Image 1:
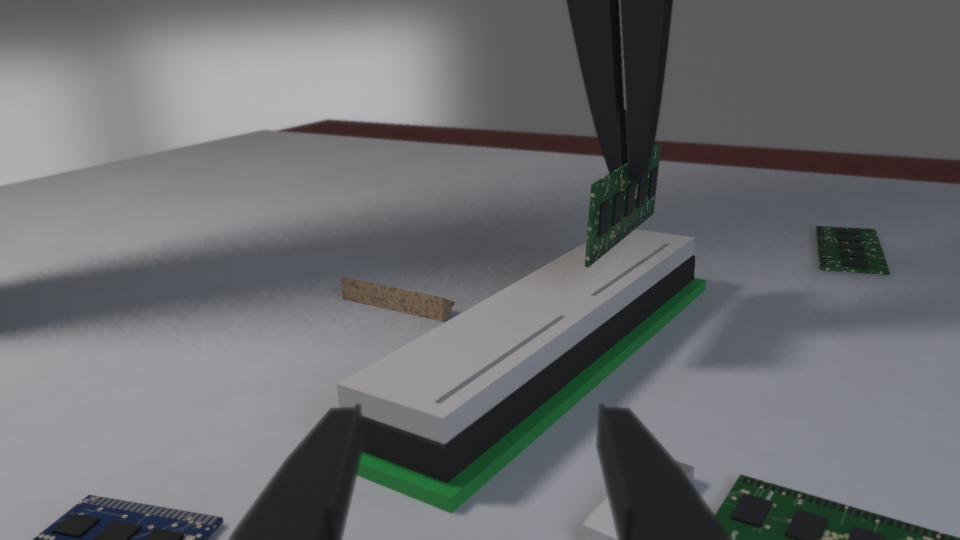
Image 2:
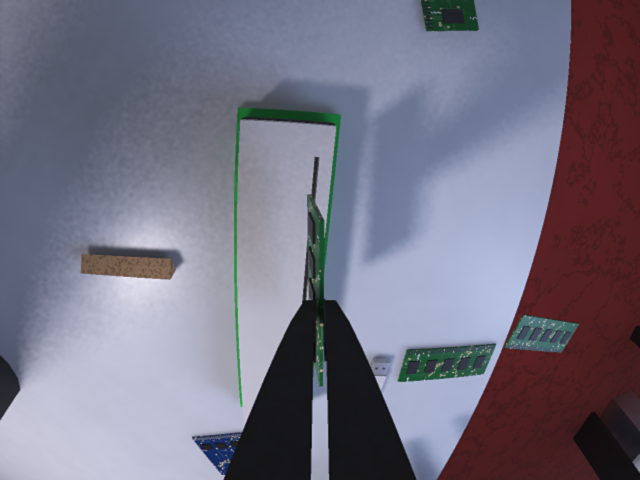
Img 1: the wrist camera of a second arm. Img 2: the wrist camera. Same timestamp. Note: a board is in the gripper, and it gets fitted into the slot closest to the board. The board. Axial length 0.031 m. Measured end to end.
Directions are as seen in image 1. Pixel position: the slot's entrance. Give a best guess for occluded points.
[634, 267]
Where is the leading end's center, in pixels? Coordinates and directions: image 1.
[622, 238]
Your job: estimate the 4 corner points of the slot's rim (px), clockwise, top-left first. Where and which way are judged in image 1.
[591, 294], [665, 243], [670, 244], [596, 295]
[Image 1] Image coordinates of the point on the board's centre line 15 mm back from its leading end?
[625, 202]
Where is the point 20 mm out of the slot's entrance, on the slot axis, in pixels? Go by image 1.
[635, 221]
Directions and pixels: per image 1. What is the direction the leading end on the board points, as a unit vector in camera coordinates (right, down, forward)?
[-0.02, 0.93, 0.38]
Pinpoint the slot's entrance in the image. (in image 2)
[309, 236]
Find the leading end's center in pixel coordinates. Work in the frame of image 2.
[309, 276]
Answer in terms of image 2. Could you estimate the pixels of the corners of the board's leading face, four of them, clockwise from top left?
[307, 197], [311, 197], [312, 338], [309, 339]
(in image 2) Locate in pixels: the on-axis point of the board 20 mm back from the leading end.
[316, 300]
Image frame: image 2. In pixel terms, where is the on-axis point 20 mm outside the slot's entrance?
[312, 254]
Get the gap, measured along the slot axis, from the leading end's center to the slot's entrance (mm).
16.1
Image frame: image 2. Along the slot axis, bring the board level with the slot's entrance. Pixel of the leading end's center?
[308, 260]
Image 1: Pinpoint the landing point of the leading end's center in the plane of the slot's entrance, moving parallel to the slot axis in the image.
[621, 276]
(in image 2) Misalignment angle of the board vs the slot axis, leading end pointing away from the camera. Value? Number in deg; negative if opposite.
-1
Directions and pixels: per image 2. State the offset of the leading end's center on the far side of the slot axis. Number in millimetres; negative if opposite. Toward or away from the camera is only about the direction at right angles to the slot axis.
12.0
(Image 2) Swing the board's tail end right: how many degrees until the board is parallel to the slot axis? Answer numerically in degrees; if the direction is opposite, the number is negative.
-5
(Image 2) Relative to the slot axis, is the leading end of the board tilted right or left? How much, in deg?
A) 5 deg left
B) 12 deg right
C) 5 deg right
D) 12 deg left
A
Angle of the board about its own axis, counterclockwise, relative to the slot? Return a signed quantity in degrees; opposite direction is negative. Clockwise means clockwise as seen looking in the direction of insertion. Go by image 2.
5
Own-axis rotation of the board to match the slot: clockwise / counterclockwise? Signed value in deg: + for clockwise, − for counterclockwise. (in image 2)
5
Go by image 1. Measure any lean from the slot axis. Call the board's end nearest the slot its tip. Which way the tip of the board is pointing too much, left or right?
It points too much to the left.
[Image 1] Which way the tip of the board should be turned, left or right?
It should be turned to the right.
